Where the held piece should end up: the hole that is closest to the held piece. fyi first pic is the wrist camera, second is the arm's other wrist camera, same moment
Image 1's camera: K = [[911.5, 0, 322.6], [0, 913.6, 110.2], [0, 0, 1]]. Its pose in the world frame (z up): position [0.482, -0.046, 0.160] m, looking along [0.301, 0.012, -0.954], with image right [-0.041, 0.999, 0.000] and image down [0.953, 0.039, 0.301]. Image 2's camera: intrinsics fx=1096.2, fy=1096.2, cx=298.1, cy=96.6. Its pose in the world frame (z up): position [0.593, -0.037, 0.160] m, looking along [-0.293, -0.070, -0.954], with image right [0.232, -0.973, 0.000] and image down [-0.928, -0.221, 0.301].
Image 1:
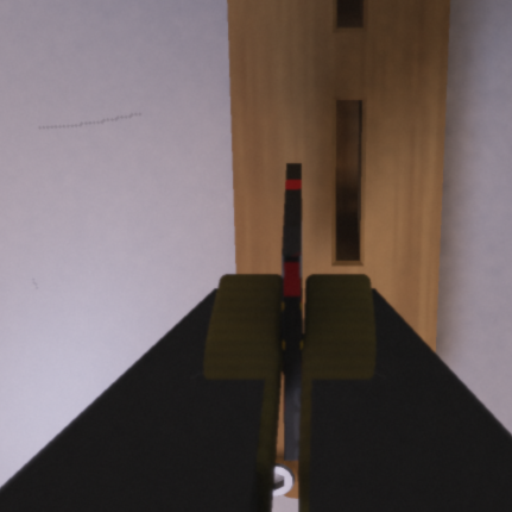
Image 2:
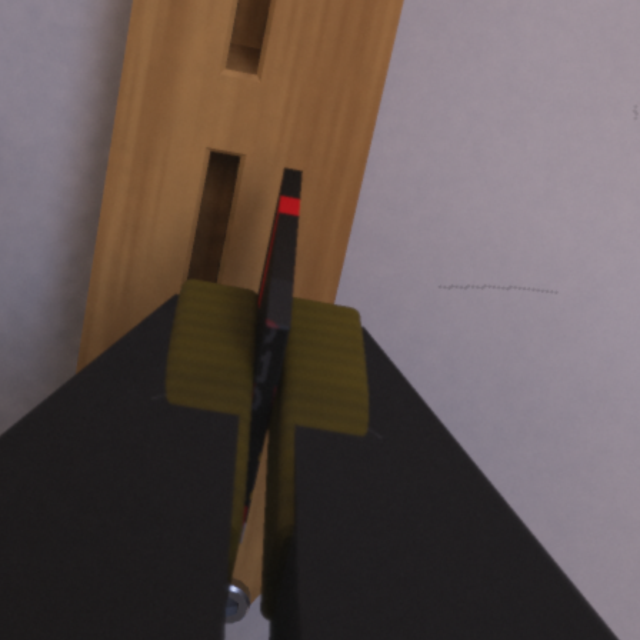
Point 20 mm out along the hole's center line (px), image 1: [352, 243]
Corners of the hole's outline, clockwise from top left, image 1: [336, 101], [362, 101], [360, 262], [335, 262]
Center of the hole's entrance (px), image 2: [207, 249]
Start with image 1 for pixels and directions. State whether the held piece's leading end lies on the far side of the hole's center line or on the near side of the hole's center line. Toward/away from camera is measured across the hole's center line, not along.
Far side
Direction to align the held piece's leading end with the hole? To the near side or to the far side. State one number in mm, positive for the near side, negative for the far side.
5.0
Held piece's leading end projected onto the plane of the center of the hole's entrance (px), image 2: [275, 224]
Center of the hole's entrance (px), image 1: [348, 184]
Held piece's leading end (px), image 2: [273, 260]
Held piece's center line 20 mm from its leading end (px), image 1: [293, 309]
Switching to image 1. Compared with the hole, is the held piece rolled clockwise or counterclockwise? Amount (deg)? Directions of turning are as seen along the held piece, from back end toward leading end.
0 degrees
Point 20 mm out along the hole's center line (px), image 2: [193, 329]
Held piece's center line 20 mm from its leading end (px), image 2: [262, 360]
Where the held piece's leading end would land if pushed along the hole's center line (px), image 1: [296, 215]
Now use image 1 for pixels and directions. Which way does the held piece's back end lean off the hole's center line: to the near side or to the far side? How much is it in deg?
4 degrees to the near side
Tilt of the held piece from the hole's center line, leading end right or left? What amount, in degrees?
1 degree left
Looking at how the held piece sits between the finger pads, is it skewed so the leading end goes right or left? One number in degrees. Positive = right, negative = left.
-1
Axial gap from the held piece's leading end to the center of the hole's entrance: 10.2 mm
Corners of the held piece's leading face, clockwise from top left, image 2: [284, 166], [302, 170], [264, 348], [246, 345]
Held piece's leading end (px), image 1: [294, 245]
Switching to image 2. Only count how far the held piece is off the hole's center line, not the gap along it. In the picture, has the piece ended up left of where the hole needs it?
No
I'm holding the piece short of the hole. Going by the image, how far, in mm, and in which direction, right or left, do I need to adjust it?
8.1 mm, left
